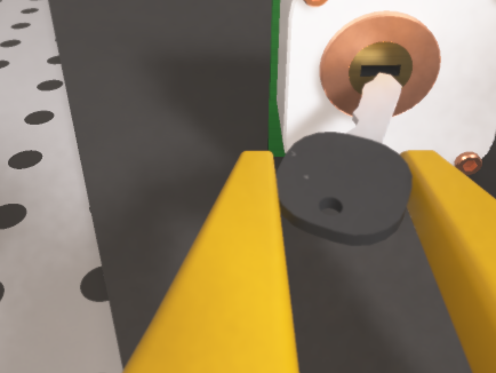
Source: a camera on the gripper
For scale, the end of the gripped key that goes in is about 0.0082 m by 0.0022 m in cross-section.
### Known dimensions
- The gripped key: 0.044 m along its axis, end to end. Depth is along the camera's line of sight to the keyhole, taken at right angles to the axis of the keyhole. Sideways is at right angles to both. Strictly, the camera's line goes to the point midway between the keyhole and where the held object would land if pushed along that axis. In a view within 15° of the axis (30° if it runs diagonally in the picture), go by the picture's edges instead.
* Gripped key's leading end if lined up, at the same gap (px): (384, 77)

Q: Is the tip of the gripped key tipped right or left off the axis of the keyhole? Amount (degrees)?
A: Right, 29°

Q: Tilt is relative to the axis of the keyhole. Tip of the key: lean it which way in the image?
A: Left
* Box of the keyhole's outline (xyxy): [360, 64, 401, 76]

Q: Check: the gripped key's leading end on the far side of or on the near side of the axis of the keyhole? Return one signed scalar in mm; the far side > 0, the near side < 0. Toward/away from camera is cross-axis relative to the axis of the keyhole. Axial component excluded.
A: 0.0

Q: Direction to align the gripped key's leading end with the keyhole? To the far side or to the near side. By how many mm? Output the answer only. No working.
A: 0.0 mm
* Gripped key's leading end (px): (384, 77)
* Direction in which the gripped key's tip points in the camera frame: [0.47, -0.63, 0.61]
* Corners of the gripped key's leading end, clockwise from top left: (379, 72), (390, 75), (389, 82), (378, 80)
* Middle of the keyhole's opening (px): (380, 70)
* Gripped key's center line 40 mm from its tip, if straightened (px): (451, 187)
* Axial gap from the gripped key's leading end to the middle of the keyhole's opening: 3.8 mm
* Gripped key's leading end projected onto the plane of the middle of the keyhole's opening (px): (380, 70)
